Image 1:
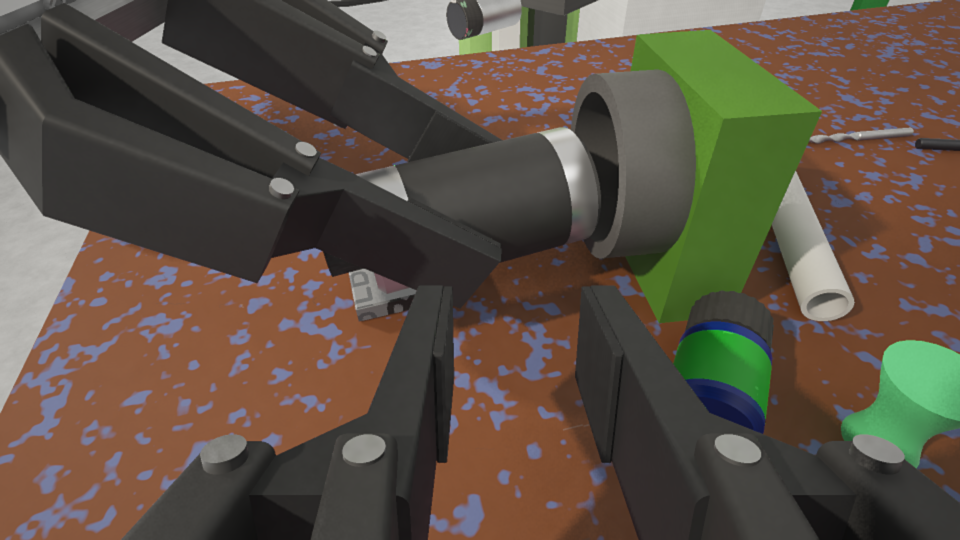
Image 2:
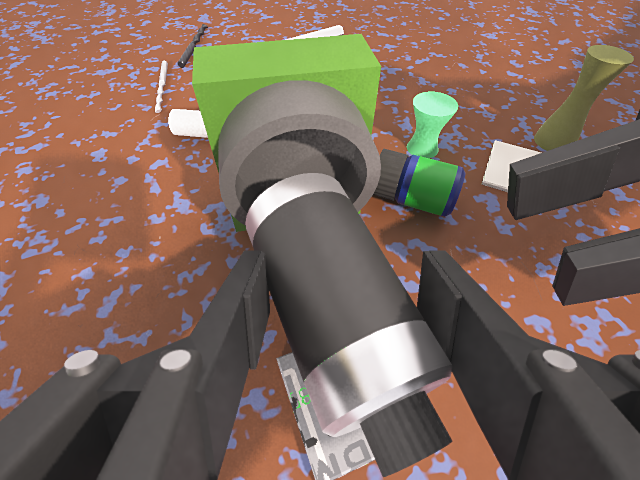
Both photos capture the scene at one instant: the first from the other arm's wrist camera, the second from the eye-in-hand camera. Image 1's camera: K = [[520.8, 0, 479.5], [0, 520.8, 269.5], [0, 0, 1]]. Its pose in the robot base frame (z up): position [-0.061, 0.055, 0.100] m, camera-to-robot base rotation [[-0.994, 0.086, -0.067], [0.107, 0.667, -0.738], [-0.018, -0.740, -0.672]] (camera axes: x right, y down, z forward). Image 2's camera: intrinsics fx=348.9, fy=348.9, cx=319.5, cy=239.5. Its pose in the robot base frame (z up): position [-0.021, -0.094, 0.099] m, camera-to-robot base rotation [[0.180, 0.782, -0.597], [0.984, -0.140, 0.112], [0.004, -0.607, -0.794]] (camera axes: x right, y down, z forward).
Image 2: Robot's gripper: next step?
Swing the held bottle's back end 11° left and 4° toward the camera, pivoting on its leading end. Shift the held bottle 4.6 mm right and 6.7 mm toward the camera. Then slide it straight in.
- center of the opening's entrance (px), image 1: (593, 169)
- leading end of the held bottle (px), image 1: (576, 183)
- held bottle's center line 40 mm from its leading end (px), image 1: (460, 212)
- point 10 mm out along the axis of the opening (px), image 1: (561, 171)
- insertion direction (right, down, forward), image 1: [0.99, -0.09, 0.08]
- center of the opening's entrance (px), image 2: (302, 186)
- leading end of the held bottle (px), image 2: (294, 209)
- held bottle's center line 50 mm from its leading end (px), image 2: (356, 334)
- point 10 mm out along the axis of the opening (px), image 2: (307, 206)
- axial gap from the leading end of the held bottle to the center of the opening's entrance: 3.6 mm
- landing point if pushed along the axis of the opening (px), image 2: (293, 201)
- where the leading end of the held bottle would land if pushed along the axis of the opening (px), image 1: (586, 182)
